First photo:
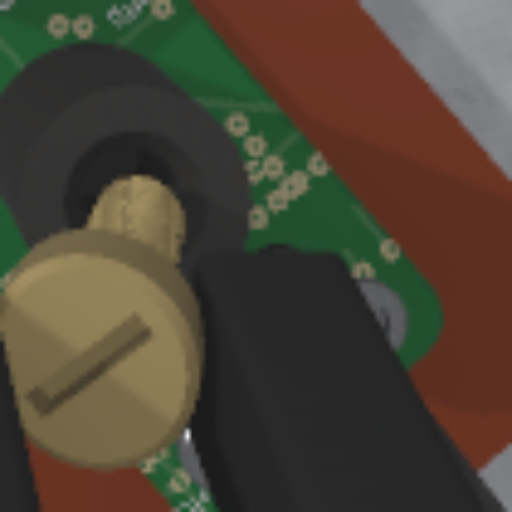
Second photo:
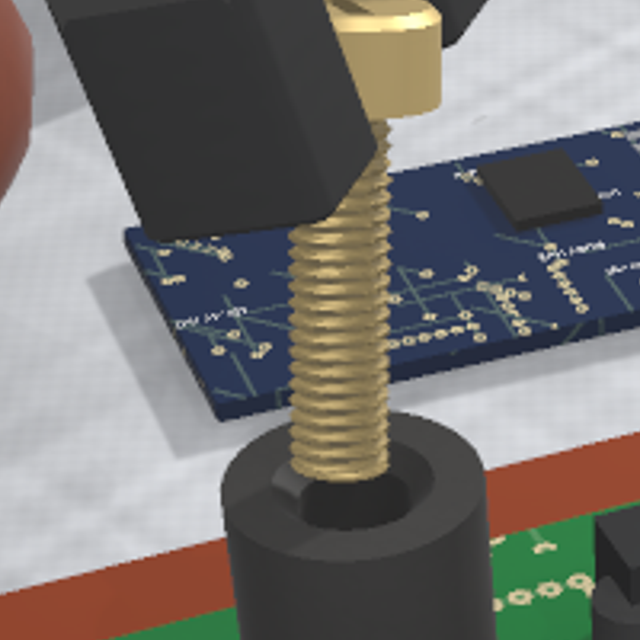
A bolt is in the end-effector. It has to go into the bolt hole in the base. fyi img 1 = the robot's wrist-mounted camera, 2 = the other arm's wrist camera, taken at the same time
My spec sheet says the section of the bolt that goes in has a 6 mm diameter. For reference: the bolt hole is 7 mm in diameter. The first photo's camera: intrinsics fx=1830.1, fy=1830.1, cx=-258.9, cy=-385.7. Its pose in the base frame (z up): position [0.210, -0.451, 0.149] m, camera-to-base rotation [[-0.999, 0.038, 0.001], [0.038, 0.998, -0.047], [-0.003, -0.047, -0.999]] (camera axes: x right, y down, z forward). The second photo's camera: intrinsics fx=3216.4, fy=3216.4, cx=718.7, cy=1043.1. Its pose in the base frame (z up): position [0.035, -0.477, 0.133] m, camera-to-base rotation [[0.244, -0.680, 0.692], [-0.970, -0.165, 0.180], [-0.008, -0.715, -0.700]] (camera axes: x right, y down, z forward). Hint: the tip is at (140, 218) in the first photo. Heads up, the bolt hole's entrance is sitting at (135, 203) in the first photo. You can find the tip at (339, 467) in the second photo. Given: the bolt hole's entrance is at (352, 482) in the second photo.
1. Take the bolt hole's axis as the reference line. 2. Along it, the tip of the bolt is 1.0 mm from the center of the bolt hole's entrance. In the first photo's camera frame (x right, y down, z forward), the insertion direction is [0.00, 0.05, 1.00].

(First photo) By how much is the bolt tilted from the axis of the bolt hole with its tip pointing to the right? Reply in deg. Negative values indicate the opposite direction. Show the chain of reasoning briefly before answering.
Tip at (140, 218)
20 mm back along its center line: (104, 322)
If it were straight, that would be at (216, 318)
The difference has a component of 108.6 px to the left
At about 17.69 px/mm, that's 108.6 / 17.69 = 6.1 mm
Its back end leans asin(6.1 / 20) = 18° that way, so its tip points to the right
So: 18
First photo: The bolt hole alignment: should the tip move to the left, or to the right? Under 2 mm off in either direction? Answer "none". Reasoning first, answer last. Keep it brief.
Tip at (140, 218), bolt hole at (135, 203)
Gap along the axis ≈ 1.0 mm
Pushed straight in, it lands at (137, 214)
Its miss has a component of 1.3 px to the right
Scale that way ≈ 14.76 px/mm
Offset = 1.3 / 14.76 = 0.1 mm
So: none
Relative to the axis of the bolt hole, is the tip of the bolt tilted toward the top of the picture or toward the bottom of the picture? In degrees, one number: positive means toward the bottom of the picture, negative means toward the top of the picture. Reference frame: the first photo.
-1
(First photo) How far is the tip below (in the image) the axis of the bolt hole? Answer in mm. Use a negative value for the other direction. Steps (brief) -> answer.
Tip at (140, 218), bolt hole at (135, 203)
Gap along the axis ≈ 1.0 mm
Pushed straight in, it lands at (137, 214)
Its miss has a component of 11.0 px toward the bottom of the picture
Scale that way ≈ 14.97 px/mm
Offset = 11.0 / 14.97 = 0.7 mm
So: 0.7
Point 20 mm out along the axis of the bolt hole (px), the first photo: (210, 299)
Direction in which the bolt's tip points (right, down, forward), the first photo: [0.31, 0.02, 0.95]
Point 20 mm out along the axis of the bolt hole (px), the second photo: (321, 180)
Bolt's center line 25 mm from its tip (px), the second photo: (339, 33)
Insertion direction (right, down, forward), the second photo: [0.01, 0.71, 0.70]
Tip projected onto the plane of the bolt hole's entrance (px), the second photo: (340, 481)
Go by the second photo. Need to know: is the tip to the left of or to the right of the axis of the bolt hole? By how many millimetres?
Left, 0.7 mm
